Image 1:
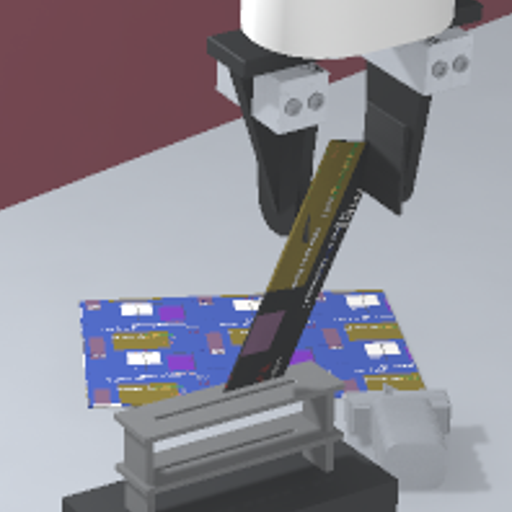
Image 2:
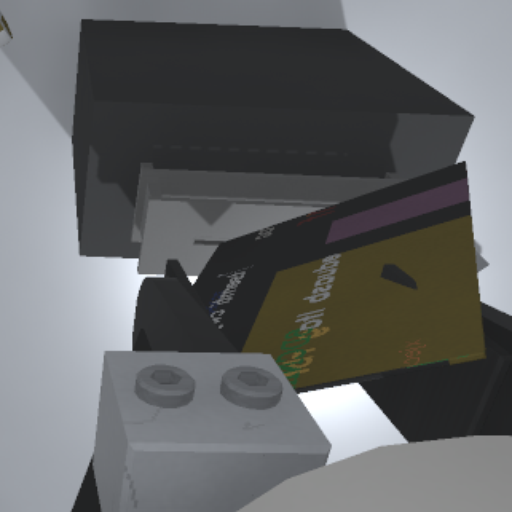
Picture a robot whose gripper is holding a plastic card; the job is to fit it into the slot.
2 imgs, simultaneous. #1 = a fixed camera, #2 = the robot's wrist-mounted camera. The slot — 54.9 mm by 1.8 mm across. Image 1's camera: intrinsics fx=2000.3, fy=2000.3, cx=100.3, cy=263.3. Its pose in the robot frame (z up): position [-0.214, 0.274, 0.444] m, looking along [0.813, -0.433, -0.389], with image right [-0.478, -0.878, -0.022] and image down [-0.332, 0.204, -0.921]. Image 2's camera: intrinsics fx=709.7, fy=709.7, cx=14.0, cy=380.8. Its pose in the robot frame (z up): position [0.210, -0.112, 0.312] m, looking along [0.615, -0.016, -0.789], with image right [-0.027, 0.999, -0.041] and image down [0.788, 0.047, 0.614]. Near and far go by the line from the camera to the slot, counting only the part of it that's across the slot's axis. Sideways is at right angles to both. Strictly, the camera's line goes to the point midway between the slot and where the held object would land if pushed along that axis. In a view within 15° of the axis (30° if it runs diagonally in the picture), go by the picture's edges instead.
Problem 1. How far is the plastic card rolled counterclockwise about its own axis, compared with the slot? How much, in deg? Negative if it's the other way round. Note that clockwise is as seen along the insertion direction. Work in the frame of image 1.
33
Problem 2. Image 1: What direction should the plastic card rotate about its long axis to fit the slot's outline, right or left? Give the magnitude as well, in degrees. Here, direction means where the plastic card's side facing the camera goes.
33° left
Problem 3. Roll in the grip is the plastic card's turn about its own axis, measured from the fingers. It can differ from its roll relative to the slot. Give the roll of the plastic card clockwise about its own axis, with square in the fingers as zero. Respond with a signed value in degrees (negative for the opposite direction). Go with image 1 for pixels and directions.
-32
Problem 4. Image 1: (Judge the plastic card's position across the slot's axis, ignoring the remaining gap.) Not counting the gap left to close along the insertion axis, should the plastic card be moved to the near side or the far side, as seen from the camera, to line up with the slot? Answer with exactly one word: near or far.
far
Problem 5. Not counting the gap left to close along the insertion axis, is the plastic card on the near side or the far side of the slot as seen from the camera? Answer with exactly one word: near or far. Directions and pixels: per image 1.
near
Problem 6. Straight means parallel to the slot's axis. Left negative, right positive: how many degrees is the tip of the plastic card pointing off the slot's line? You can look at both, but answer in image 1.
-22°
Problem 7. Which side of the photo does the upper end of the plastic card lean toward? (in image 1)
The right.
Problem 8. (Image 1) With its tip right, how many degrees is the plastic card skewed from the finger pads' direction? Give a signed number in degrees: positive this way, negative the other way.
-27
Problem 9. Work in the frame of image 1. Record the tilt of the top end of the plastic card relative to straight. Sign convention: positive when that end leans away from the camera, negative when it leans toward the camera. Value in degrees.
11°
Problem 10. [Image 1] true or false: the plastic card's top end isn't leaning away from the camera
false
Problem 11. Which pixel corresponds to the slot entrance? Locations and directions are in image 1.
(226, 399)
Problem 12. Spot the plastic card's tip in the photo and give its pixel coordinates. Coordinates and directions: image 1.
(254, 383)
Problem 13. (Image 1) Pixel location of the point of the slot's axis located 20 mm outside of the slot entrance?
(226, 344)
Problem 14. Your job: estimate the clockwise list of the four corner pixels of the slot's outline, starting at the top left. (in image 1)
(155, 417), (292, 379), (295, 381), (157, 419)
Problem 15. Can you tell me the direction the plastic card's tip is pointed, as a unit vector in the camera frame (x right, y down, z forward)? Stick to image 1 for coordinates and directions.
[-0.37, 0.90, 0.22]
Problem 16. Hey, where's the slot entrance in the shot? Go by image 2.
(300, 245)
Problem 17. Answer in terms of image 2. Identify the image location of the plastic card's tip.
(331, 207)
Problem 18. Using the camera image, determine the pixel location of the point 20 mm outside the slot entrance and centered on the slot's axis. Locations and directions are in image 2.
(324, 284)
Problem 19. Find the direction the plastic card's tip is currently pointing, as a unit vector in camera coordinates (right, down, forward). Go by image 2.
[0.45, -0.50, 0.74]
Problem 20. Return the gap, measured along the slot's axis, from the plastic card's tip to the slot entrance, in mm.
12.2
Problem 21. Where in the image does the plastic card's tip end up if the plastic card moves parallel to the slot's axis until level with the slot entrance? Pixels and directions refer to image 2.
(315, 186)
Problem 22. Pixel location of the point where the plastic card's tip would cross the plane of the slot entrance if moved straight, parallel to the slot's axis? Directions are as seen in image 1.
(253, 417)
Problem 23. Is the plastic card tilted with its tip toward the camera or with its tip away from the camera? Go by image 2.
It's tilted 19° with its tip away from the camera.
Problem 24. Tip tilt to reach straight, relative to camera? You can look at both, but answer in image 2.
19° toward the camera.
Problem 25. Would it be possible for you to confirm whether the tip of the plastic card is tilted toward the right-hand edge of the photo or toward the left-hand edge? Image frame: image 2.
It is tilted toward the right-hand edge.
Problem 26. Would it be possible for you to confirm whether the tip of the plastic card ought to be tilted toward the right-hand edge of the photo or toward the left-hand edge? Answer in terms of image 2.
It ought to be tilted toward the left-hand edge.
